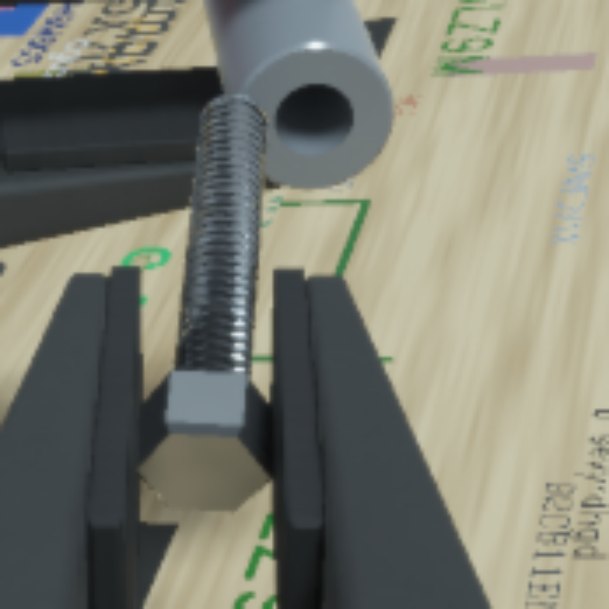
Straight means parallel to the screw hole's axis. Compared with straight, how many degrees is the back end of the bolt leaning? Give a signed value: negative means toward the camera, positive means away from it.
+11°
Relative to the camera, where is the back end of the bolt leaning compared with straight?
Away from the camera
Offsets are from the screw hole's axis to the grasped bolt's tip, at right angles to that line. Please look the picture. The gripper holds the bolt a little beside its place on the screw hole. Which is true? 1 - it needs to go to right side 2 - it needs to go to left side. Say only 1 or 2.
1
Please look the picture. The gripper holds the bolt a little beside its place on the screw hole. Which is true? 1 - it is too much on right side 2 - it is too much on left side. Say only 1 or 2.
2
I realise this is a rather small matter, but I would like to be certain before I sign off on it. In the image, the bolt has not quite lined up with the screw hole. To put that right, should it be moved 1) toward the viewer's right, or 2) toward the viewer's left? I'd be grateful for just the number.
1
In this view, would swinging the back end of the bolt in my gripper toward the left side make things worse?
Yes
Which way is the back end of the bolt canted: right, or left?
It's canted left.
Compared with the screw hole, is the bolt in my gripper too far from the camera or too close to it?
It's too close to the camera.
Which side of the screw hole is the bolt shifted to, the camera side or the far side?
The camera side, 2.6 mm.
